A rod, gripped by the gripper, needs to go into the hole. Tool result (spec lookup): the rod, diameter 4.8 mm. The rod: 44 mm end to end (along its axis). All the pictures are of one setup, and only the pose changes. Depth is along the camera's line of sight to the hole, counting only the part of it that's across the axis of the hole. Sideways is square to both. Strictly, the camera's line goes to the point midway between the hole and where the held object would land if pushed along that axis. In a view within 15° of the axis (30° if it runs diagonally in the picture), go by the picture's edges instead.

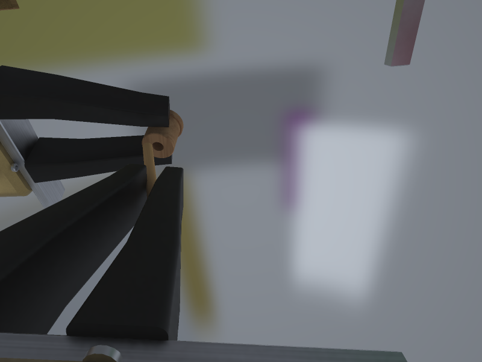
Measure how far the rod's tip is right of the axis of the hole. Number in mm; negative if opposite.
-5.2

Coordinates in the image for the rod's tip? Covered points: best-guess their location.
[147, 145]

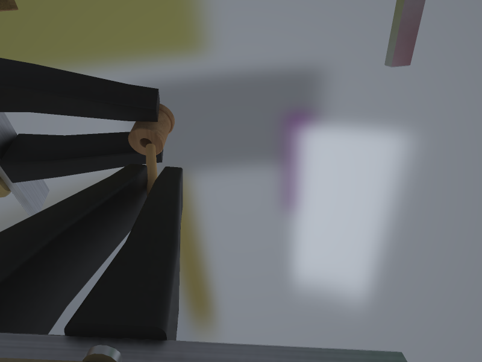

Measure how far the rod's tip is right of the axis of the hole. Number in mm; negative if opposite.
2.9

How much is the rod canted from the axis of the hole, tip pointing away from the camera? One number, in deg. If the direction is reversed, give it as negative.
8

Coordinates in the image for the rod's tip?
[150, 146]

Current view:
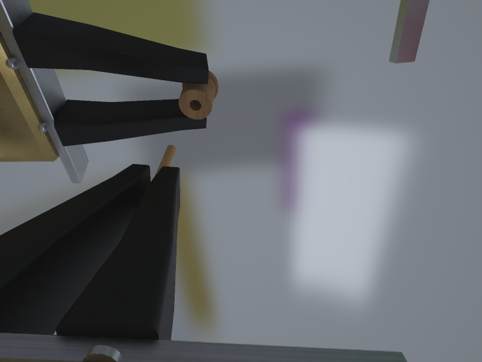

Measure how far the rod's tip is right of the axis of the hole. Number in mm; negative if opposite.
-5.5

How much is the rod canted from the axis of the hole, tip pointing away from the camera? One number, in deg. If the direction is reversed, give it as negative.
2

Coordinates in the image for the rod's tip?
[171, 148]

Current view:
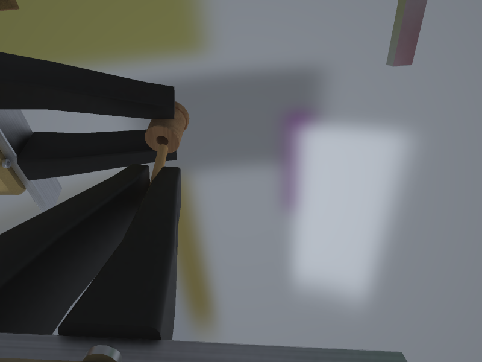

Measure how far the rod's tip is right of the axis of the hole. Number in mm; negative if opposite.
1.7

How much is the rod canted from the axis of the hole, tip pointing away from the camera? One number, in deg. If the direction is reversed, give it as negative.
5

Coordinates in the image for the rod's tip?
[163, 147]

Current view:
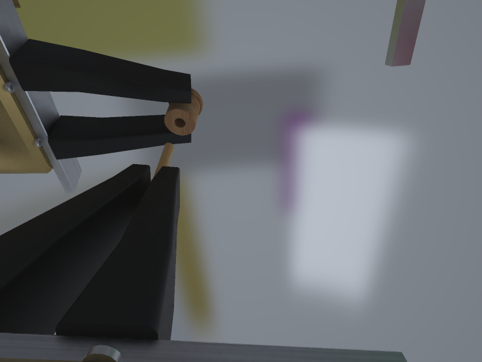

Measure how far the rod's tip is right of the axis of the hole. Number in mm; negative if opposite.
-1.5

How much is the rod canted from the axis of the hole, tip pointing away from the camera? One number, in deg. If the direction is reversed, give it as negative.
0

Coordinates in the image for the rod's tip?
[169, 145]

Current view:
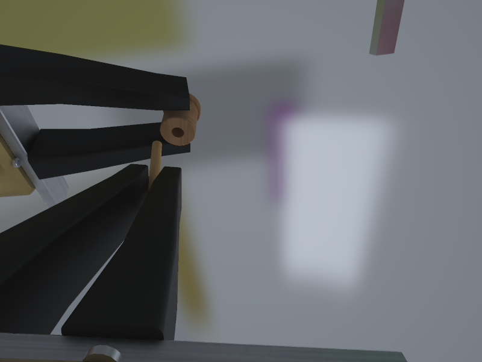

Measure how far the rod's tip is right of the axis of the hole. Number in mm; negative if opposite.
-8.8

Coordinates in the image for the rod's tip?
[157, 143]

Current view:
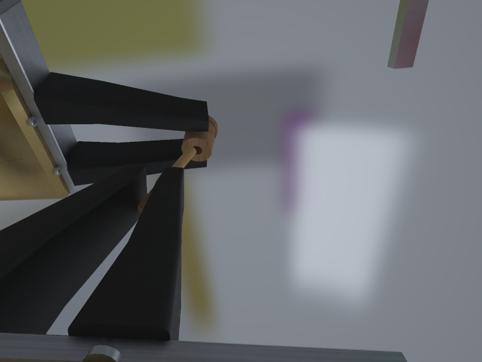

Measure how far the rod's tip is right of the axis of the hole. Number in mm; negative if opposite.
-2.2

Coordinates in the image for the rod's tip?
[192, 149]

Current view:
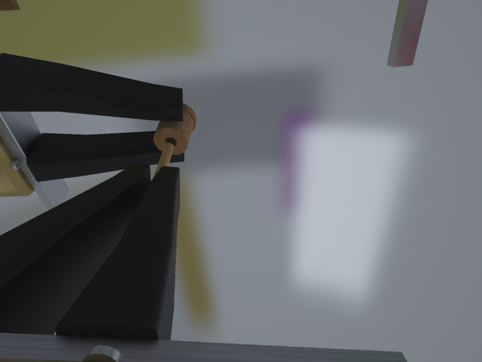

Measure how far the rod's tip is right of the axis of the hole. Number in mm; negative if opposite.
0.0

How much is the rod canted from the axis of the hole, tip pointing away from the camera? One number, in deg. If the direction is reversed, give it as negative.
0

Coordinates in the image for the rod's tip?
[169, 145]
